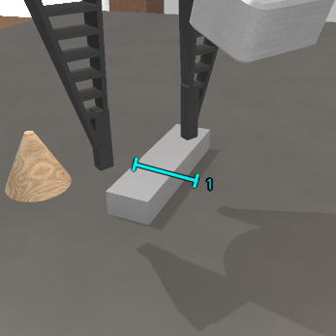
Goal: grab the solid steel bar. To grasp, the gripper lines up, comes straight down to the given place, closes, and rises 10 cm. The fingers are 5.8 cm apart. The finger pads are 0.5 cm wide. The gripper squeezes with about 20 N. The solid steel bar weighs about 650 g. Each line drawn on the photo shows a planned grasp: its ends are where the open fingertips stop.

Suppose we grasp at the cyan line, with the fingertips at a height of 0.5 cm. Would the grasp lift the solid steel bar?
Yes
